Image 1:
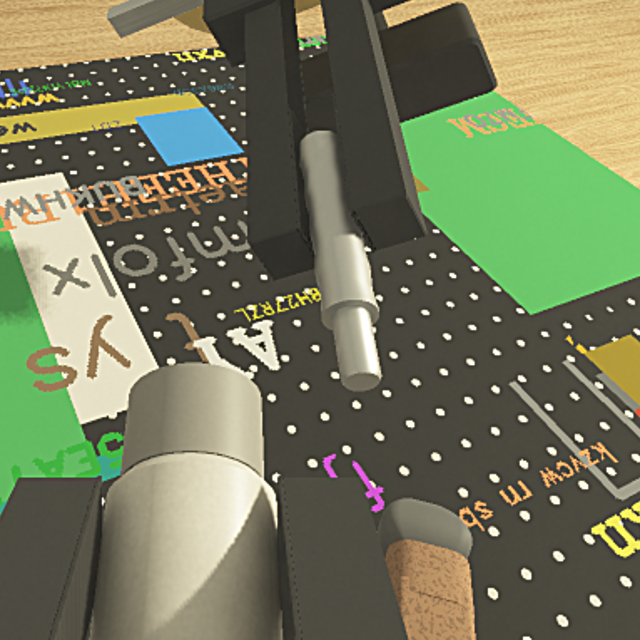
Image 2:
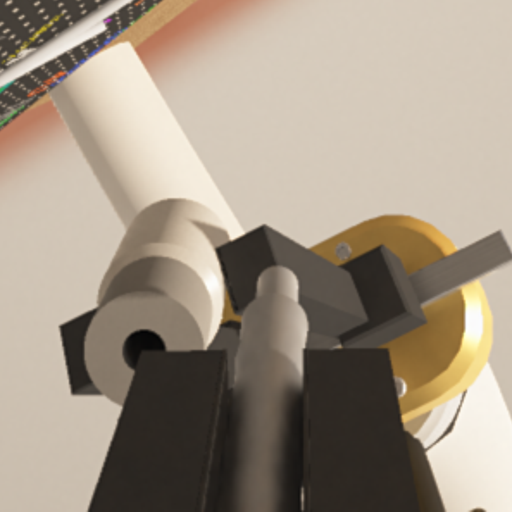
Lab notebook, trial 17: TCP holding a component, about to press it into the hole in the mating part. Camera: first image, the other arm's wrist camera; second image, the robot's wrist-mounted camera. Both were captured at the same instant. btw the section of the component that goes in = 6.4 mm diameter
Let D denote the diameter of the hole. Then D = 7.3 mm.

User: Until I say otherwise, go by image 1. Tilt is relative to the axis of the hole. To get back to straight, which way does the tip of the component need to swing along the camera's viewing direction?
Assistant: Toward the camera
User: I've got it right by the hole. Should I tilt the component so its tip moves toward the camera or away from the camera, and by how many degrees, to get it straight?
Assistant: Tip toward the camera, 2°
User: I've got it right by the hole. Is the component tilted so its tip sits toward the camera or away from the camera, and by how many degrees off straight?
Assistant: Tip away from the camera, 2°
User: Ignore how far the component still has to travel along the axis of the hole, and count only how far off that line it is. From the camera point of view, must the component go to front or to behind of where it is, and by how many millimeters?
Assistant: To front, 3.8 mm
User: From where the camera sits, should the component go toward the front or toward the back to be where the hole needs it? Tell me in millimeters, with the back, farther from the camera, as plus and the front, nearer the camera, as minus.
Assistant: -3.8 mm
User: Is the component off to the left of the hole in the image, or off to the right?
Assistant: It's off to the right.
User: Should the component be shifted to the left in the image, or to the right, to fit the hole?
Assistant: It should be shifted to the left.
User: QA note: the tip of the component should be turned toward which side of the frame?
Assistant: Left
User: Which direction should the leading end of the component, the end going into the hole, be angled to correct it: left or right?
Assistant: left
